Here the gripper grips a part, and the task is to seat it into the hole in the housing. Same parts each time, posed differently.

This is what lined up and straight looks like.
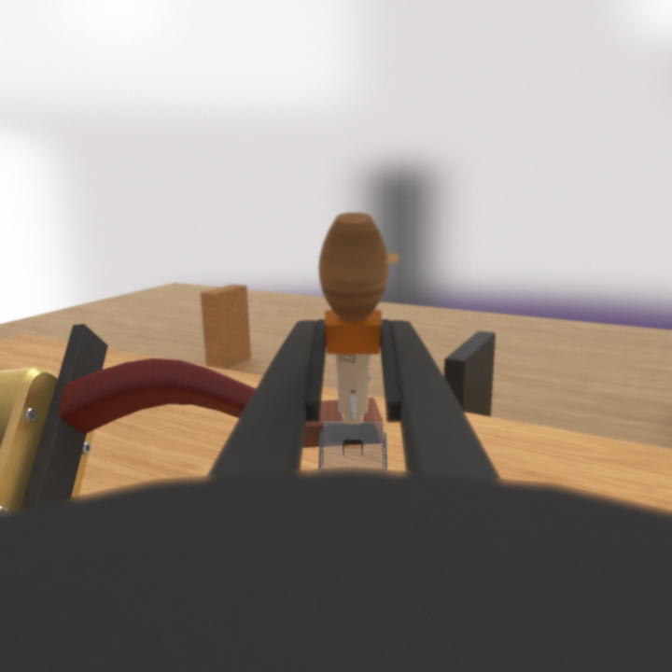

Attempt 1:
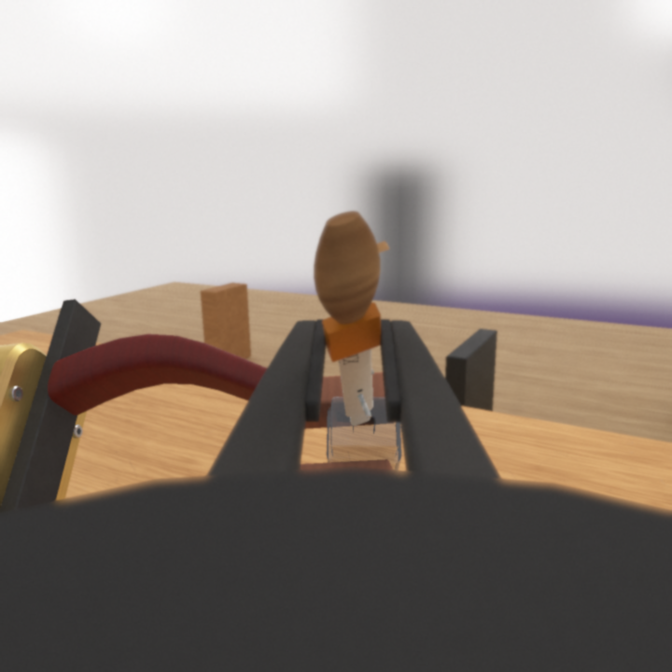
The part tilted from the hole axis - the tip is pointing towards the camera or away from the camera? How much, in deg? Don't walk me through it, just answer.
0°
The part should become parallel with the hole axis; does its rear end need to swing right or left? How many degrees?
3° right
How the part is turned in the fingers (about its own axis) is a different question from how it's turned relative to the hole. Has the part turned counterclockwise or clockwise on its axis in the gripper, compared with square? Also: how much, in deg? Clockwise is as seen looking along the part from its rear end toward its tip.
21° counterclockwise
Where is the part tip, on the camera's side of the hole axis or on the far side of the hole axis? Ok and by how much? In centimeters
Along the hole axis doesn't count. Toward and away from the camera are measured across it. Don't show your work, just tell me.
0.1 cm to the camera's side

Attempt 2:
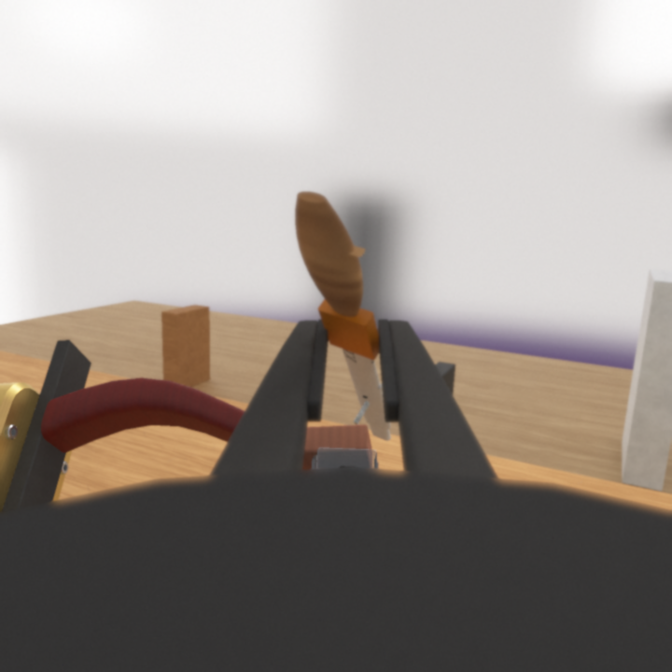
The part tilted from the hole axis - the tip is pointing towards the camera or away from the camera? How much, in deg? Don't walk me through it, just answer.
0°
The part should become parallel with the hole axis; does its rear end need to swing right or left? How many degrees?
15° right
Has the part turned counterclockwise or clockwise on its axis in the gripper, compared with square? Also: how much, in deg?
29° clockwise
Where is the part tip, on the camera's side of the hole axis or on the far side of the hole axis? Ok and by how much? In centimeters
0.3 cm to the far side

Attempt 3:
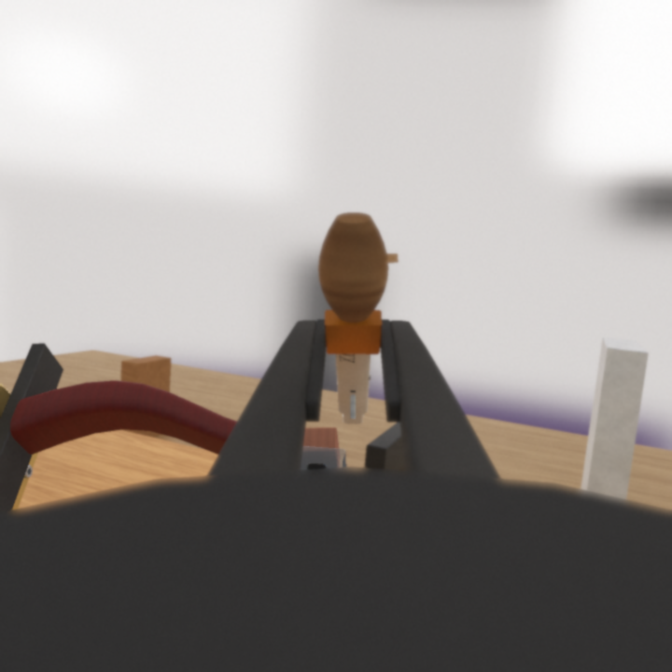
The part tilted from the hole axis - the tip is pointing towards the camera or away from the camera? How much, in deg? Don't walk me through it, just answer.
10° away
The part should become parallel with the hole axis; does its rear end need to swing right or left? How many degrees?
7° right
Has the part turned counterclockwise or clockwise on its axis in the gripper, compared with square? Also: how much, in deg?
0°

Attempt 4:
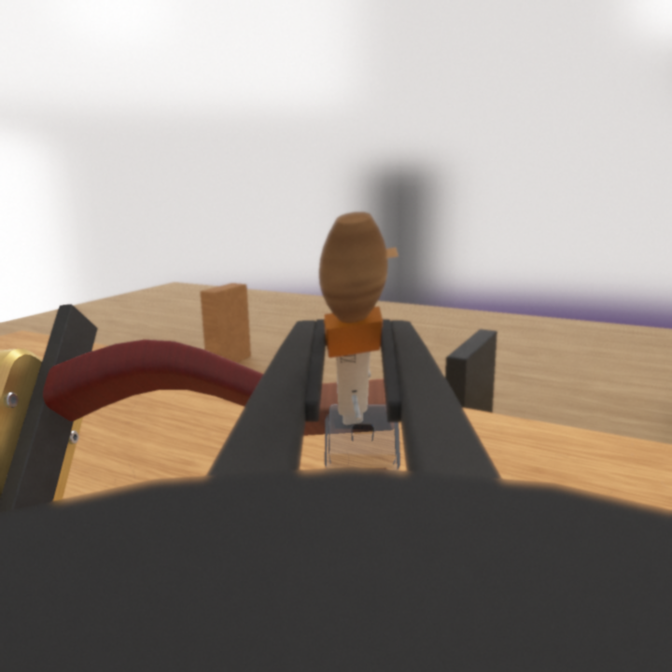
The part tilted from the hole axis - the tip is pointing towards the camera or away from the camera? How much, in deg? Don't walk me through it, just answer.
0°
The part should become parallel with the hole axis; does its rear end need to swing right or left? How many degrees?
0°
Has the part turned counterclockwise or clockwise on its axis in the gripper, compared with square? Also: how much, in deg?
10° counterclockwise
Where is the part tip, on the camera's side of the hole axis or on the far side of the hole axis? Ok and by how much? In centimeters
0.2 cm to the far side

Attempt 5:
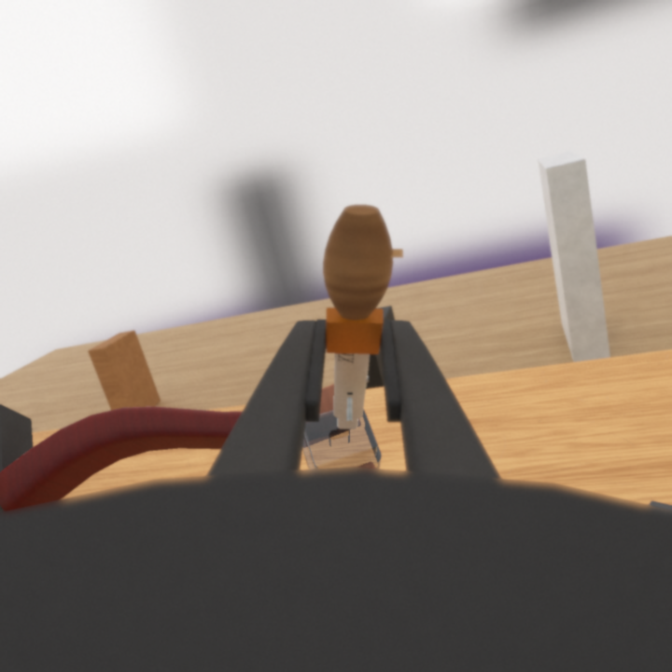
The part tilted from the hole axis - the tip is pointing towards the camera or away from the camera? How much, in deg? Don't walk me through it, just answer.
2° towards
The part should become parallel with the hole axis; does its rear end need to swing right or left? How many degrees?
2° left
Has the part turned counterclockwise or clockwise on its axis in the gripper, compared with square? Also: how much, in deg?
0°
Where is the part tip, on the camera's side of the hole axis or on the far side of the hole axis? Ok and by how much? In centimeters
0.1 cm to the camera's side

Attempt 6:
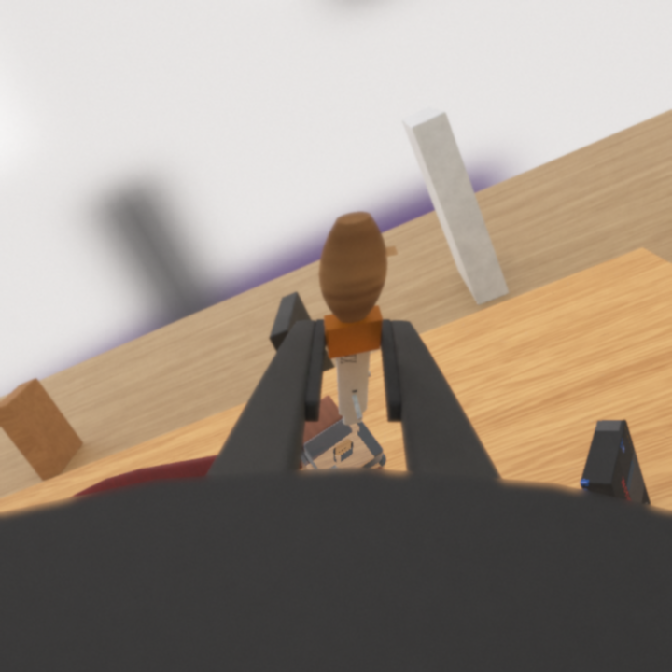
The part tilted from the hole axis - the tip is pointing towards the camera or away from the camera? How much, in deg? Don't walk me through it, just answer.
2° towards
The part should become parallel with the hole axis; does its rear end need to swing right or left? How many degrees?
1° right
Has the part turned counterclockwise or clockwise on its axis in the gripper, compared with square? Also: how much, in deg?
13° counterclockwise
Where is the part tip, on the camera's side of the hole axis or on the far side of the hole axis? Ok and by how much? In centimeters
0.4 cm to the far side

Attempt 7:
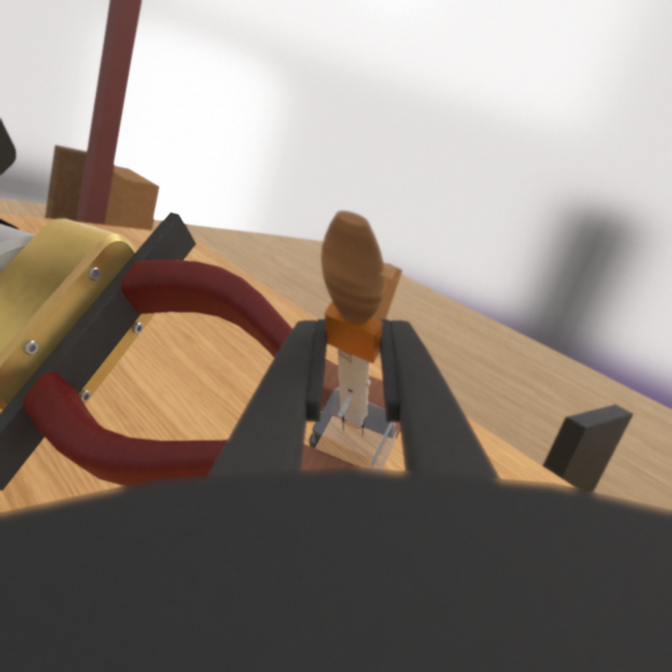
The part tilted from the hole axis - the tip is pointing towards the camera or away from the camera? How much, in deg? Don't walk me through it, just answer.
0°
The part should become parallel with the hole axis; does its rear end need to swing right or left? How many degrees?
0°
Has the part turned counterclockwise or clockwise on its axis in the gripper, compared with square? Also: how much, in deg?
26° clockwise
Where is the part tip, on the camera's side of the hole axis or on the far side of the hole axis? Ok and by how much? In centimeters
0.0 cm
